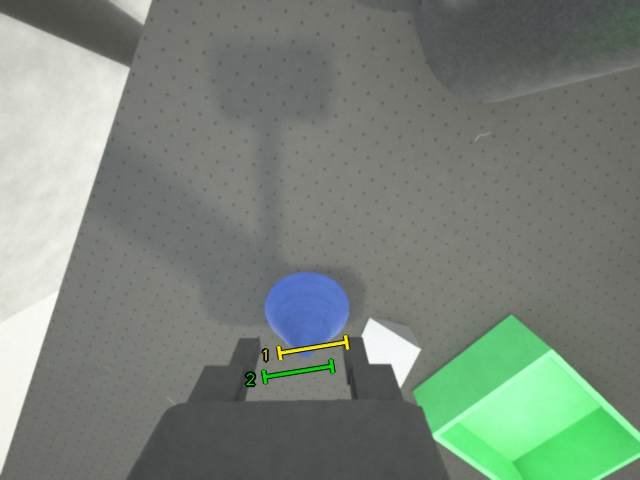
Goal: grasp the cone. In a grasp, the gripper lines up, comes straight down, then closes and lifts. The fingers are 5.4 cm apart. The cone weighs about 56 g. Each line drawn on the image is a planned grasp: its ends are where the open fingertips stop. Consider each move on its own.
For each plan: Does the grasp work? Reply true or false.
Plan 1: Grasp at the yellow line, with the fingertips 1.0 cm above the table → false
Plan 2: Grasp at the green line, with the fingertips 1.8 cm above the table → false
